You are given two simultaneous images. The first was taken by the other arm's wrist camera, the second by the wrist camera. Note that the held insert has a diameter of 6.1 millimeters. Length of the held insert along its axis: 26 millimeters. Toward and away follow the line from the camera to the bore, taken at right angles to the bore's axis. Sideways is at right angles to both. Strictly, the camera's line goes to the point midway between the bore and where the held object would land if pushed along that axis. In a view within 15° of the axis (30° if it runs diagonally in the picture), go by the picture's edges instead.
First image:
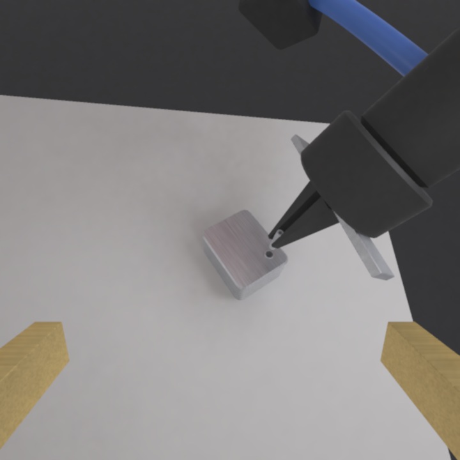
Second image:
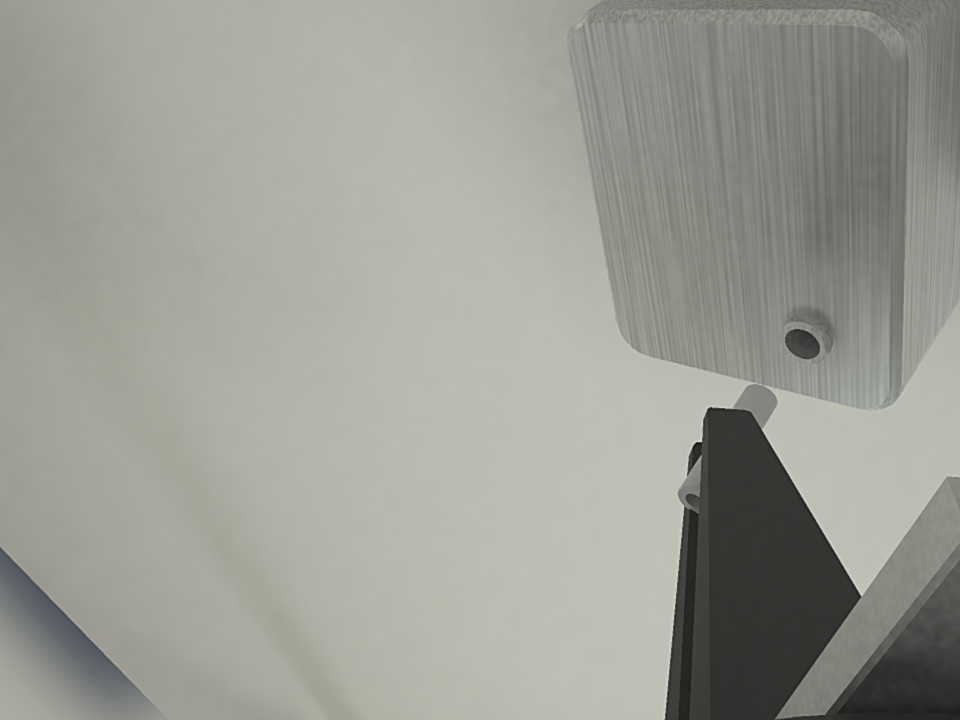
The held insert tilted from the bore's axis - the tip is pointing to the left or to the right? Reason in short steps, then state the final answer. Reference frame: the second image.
Tip at x=760, y=397
20 mm back along its center line: x=710, y=475
If it were straight, that would be at x=704, y=470
The difference has a component of 7.9 px to the right
At about 6.4 px/mm, that's 7.9 / 6.4 = 1.2 mm
Its rear end leans asin(1.2 / 20) = 3° that way, so its tip points to the left
So: left
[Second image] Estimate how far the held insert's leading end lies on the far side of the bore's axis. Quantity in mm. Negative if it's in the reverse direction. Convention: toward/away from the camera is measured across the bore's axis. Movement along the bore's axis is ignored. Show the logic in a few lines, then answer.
The second image: tip at x=760, y=397, bore at x=802, y=344
The first image: tip at x=272, y=246, bore at x=269, y=254
Let g be the gap along the axis, d the offset away from the second image's camera, and s the offset to the right in the second image
s ≈ -0.1 mm
In the second image it looks 11.5 mm out along the axis: 0.69 g + 0.73 d = 11.5
In the first image it looks 7.2 mm out along the axis: 0.47 g - 0.78 d + 0.4 s = 7.2
Solving: g = 16.2 mm, d = 0.5 mm
So: 0.5
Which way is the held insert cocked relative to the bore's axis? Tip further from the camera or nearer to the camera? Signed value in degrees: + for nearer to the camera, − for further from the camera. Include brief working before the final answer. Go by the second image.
Tip at x=760, y=397
20 mm back along its center line: x=710, y=475
If it were straight, that would be at x=704, y=470
The difference has a component of 0.8 px further from the camera
At about 3.79 px/mm, that's 0.8 / 3.79 = 0.2 mm
Its rear end leans asin(0.2 / 20) = 1° that way, so its tip points nearer to the camera
So: 1
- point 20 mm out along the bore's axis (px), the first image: x=273, y=244
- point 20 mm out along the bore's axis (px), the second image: x=752, y=409
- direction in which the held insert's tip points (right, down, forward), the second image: [0.56, -0.61, 0.56]
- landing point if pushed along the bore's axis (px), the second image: x=800, y=345
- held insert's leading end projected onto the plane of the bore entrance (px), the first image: x=269, y=254
